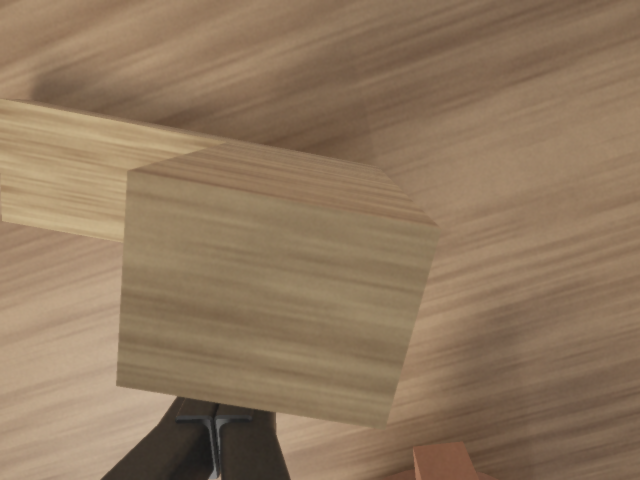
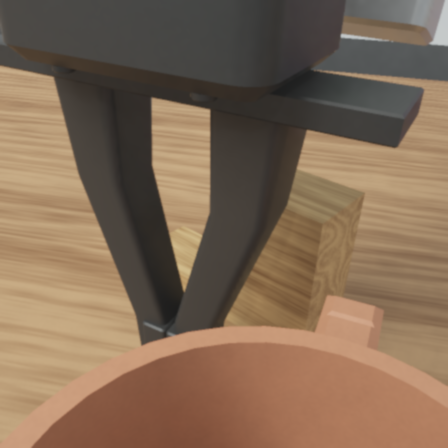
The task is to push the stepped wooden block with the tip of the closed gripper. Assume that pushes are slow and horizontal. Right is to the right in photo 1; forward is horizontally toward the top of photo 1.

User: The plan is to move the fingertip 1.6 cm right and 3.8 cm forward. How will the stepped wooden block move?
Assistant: It slides, and turns counterclockwise by about 15° (seen from above).
